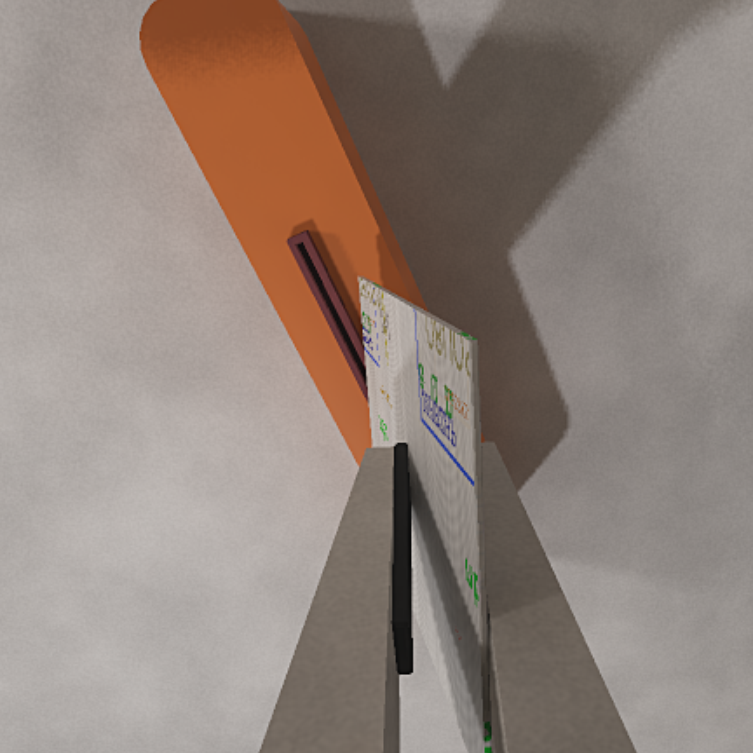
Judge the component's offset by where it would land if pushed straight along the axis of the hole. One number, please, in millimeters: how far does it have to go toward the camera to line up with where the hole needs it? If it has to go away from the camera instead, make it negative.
+6.7 mm
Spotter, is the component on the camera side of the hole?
No
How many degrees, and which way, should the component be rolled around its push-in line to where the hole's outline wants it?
21° counterclockwise.
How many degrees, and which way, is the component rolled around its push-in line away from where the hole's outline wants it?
21° clockwise.
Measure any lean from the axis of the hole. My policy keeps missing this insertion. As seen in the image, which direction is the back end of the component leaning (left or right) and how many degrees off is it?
Right, 9 degrees
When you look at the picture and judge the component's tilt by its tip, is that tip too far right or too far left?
The tip is too far left.
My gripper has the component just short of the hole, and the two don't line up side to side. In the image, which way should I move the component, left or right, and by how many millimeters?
Left, 4.3 mm
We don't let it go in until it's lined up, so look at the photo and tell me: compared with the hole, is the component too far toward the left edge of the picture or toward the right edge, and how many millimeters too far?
Toward the right edge, 4.3 mm
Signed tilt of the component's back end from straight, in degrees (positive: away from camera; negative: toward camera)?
-7°
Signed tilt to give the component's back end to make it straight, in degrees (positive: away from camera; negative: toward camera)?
+7°
